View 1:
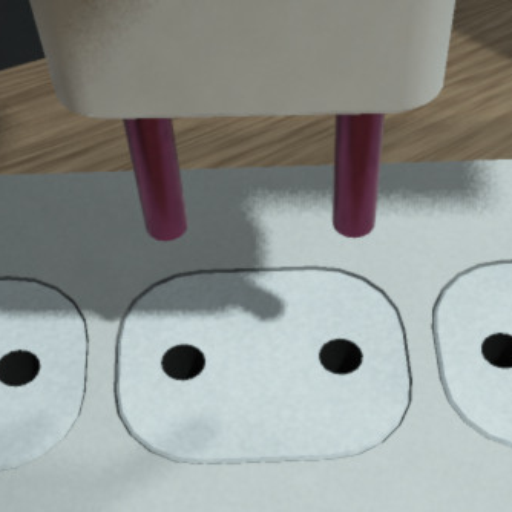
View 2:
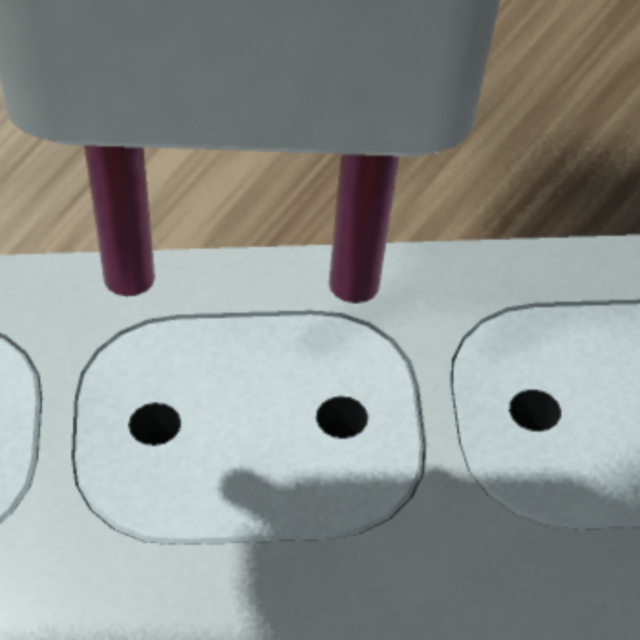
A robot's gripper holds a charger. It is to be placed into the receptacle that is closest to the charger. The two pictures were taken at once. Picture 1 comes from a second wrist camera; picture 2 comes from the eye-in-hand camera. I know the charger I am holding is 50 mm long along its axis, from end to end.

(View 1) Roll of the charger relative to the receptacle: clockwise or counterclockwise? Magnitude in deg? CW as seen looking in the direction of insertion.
Clockwise, 3°
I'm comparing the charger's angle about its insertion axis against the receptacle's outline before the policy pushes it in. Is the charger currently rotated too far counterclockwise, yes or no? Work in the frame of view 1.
No.
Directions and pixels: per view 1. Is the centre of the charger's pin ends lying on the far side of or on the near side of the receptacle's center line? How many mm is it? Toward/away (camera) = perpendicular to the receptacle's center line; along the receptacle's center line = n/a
Far side, 1.3 mm
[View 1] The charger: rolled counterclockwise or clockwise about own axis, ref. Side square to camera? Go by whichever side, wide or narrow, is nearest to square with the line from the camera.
Clockwise
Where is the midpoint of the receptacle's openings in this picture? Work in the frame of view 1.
[262, 359]
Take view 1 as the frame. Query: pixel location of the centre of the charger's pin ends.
[260, 226]
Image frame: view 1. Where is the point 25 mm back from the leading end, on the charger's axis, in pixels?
[246, 8]
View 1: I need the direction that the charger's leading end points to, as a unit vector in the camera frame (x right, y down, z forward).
[0.03, 0.48, 0.87]
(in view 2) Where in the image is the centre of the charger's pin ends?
[242, 284]
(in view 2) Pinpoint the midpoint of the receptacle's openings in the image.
[248, 420]
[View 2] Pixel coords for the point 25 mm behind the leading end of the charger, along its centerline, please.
[243, 21]
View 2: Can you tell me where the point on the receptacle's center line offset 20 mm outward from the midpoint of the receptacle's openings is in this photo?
[242, 284]
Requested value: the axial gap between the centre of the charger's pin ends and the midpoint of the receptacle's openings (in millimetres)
21.4 mm
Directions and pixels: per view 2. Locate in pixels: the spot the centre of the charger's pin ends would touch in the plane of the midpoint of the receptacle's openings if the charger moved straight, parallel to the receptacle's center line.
[248, 431]
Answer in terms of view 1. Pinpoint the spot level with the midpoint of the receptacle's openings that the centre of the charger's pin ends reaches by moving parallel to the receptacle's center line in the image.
[261, 350]
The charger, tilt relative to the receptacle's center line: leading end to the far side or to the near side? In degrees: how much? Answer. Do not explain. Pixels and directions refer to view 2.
0°
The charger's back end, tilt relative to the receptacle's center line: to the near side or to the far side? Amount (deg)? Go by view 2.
0°
